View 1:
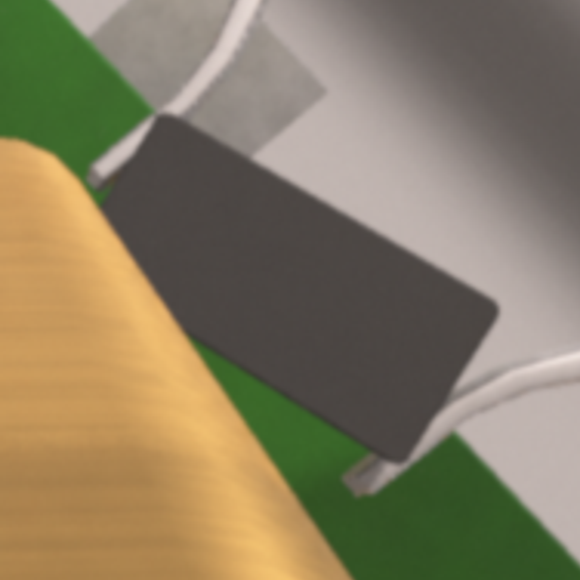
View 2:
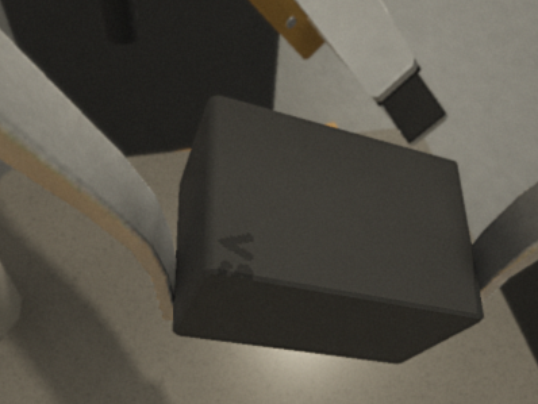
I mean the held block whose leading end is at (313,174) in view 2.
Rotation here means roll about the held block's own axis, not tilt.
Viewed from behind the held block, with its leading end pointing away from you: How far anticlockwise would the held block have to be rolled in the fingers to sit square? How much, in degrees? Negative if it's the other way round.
18
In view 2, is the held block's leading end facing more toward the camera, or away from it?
away
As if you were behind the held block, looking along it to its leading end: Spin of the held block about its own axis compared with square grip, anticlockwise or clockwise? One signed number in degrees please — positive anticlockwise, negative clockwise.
-18
